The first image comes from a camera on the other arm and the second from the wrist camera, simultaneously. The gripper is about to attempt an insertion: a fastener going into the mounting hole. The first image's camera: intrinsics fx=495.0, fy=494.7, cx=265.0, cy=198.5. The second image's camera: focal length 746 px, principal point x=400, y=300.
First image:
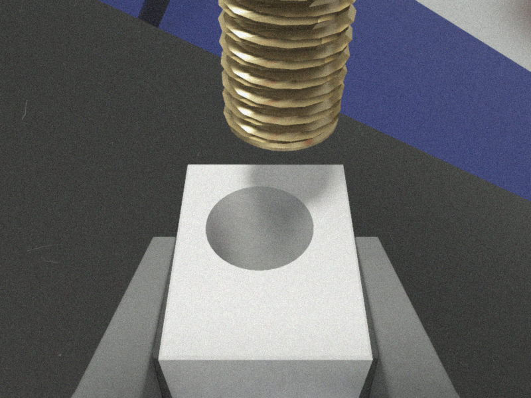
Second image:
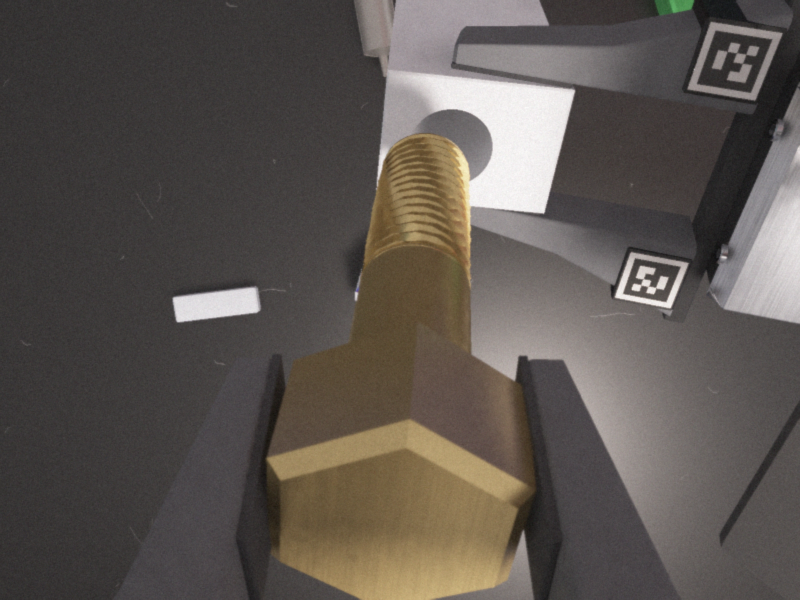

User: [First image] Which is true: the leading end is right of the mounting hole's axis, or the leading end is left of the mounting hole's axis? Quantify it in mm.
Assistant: Right, 4 mm
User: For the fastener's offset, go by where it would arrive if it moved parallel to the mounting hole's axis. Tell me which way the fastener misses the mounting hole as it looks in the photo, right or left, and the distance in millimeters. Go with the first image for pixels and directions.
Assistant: Right, 4 millimeters
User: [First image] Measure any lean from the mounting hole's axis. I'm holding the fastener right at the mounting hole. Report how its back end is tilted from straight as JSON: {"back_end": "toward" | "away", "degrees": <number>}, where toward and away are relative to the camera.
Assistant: {"back_end": "away", "degrees": 2}
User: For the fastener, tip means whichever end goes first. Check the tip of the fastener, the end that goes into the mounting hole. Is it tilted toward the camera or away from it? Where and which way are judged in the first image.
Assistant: Toward the camera
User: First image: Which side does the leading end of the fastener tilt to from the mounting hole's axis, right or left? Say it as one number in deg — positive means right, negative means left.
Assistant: -1
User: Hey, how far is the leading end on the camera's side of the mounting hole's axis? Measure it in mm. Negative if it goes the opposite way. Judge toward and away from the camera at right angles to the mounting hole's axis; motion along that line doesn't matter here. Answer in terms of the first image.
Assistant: -7
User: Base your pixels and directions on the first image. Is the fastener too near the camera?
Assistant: No
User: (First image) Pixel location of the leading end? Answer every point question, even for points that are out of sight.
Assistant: x=281, y=117
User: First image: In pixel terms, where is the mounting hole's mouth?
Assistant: x=259, y=225
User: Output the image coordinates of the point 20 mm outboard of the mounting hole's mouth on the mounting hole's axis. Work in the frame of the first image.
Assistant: x=258, y=148
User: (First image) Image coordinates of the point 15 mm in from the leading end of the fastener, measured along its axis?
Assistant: x=285, y=35
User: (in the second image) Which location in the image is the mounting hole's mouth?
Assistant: x=450, y=148
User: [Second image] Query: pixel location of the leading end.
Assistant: x=425, y=172
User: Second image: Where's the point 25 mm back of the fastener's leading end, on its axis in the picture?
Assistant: x=419, y=229
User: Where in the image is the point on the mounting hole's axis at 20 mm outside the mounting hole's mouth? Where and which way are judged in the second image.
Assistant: x=452, y=188
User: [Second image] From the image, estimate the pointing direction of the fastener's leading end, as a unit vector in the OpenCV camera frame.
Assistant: [0.07, -0.59, 0.80]
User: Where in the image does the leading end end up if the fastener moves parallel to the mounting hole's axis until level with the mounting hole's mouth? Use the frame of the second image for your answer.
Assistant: x=425, y=131
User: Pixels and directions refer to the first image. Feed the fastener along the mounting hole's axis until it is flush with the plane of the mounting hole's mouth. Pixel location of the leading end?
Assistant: x=279, y=199
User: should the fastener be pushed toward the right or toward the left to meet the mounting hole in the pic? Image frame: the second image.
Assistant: toward the right
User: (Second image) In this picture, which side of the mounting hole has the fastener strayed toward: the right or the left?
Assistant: It has strayed toward the left.
